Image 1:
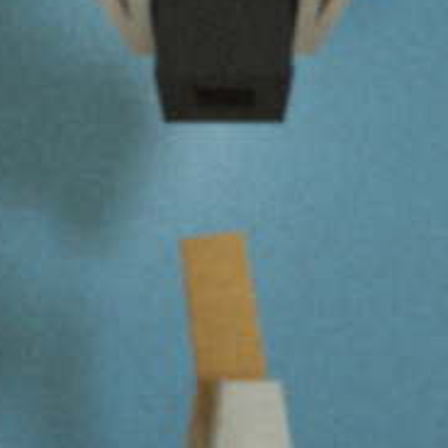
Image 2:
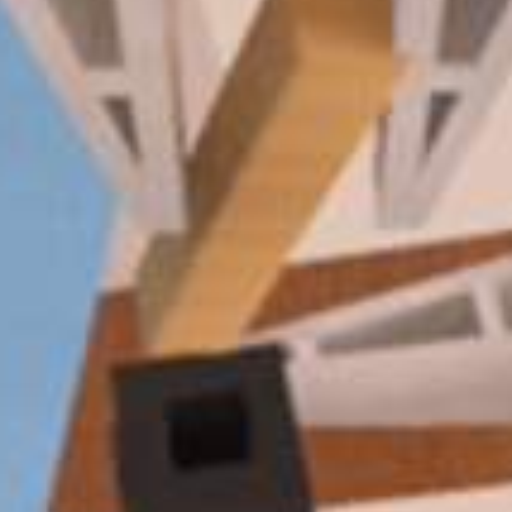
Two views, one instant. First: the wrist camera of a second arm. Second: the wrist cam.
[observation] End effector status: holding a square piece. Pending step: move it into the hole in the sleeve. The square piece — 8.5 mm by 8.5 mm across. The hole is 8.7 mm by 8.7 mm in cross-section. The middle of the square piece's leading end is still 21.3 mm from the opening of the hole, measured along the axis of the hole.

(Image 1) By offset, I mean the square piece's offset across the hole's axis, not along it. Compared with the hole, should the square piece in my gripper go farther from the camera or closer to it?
It should go closer to the camera.
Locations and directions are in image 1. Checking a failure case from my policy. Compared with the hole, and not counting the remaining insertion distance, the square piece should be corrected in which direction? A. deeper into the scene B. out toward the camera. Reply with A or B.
B
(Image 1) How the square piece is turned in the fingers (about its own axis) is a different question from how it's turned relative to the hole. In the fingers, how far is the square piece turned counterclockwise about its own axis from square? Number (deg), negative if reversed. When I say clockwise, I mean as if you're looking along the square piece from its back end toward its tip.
10
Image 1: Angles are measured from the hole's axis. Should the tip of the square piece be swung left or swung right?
It should be swung right.
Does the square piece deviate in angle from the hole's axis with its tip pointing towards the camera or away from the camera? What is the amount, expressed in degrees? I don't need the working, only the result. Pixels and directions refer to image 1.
16° away
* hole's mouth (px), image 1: [223, 101]
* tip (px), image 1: [213, 249]
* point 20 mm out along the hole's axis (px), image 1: [223, 238]
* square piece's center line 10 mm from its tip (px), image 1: [222, 316]
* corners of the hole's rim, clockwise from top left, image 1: [192, 89], [255, 89], [253, 112], [194, 112]
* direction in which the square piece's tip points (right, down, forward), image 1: [-0.13, -0.75, 0.65]
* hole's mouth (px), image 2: [207, 428]
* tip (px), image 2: [182, 310]
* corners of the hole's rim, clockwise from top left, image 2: [160, 398], [242, 386], [256, 459], [172, 472]
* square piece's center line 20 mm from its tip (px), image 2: [241, 202]
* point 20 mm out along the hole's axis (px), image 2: [197, 328]
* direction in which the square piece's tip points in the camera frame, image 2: [-0.30, 0.48, 0.83]
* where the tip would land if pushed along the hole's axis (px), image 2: [194, 418]
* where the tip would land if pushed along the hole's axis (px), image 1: [213, 104]
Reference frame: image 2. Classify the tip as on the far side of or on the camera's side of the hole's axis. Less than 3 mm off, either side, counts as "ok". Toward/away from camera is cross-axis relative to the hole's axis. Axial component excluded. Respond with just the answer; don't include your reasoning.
ok
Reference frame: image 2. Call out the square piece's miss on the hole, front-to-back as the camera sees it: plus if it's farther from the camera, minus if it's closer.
+1.4 mm
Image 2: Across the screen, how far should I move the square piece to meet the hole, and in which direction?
1.2 mm to the right
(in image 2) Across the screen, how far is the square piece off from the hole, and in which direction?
1.2 mm to the left
